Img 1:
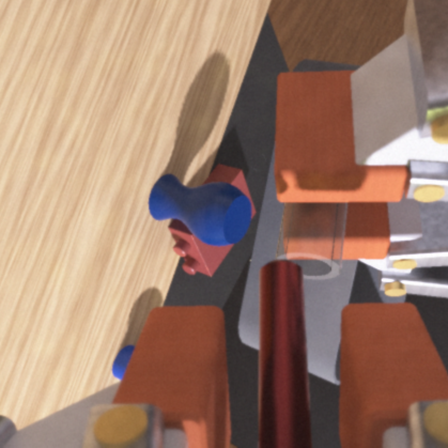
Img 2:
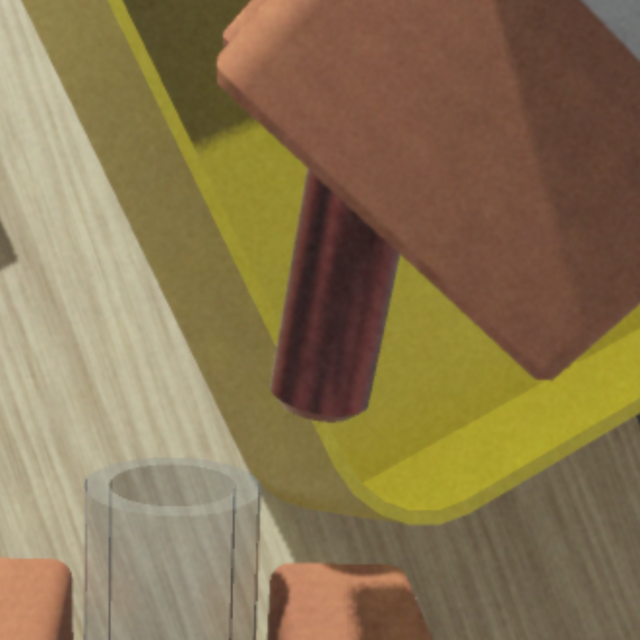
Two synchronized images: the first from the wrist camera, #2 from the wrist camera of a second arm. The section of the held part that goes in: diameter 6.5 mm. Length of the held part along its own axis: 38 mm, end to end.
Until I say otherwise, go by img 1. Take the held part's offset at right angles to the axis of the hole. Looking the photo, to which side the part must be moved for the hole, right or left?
Right
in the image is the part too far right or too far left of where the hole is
too far left
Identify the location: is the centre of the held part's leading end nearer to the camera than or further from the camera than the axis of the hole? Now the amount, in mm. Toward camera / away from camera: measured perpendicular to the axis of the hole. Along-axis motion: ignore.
9.1 mm nearer
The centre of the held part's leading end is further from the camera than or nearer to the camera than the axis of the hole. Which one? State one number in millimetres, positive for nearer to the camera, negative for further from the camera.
9.1
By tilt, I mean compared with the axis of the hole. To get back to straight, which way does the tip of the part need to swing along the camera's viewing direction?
Toward the camera
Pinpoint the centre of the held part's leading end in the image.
[281, 267]
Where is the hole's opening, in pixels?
[307, 266]
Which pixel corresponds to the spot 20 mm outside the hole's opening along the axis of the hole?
[291, 391]
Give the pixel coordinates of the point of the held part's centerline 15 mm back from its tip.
[283, 367]
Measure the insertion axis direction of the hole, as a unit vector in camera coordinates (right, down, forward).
[0.16, -0.84, 0.51]
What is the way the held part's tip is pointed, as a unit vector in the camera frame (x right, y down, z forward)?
[0.00, -0.79, 0.62]
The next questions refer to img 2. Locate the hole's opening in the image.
[172, 484]
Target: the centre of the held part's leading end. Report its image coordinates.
[316, 405]
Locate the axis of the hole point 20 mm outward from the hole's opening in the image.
[178, 164]
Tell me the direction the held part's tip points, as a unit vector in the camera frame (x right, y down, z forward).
[-0.13, 0.94, 0.33]
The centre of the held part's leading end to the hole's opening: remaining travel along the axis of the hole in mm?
4.4 mm
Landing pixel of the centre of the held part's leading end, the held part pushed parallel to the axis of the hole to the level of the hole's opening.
[314, 470]
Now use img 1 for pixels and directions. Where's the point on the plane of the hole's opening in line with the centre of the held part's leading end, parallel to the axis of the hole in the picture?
[285, 240]
